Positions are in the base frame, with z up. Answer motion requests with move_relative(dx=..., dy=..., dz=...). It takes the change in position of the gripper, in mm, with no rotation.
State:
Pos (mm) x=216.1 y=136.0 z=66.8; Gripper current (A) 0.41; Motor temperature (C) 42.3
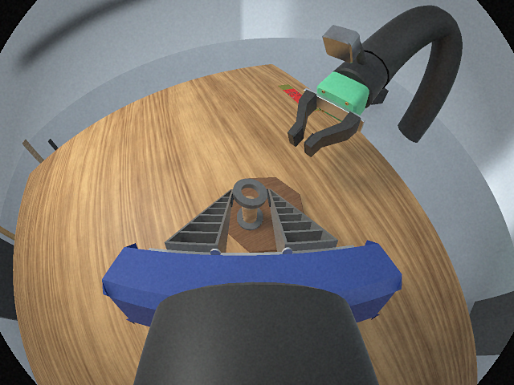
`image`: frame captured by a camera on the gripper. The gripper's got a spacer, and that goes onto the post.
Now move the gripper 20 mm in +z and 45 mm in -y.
move_relative(dx=0.0, dy=-45.0, dz=20.0)
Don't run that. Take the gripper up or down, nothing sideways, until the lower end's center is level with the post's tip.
move_relative(dx=0.0, dy=0.0, dz=-18.0)
